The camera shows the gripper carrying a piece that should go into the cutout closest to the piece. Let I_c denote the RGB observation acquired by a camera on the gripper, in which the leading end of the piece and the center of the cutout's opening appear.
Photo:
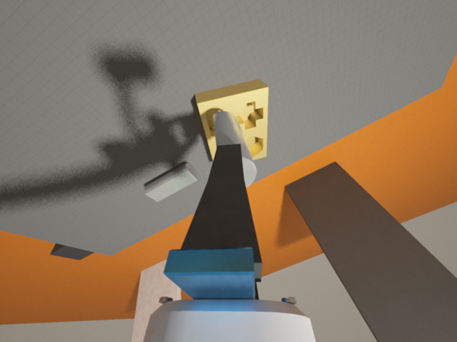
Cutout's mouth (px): (217, 124)
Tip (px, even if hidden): (223, 126)
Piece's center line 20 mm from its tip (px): (225, 133)
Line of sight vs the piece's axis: 25 degrees
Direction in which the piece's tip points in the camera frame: [-0.11, -0.63, 0.76]

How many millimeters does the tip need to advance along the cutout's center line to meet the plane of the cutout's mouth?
Unclear from this far: about 19 to 44 mm. A closer look would settle it.
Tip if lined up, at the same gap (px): (220, 135)
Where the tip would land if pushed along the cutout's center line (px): (219, 115)

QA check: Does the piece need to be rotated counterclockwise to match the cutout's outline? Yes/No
Yes

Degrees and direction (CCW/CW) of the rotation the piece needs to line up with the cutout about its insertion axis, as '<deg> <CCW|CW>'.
4 CCW

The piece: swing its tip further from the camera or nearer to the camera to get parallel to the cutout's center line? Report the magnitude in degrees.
6 degrees nearer

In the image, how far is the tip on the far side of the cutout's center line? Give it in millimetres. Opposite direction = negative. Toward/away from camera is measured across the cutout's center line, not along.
-10.8

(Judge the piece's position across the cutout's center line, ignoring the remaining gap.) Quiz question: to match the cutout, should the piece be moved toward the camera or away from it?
Away from it
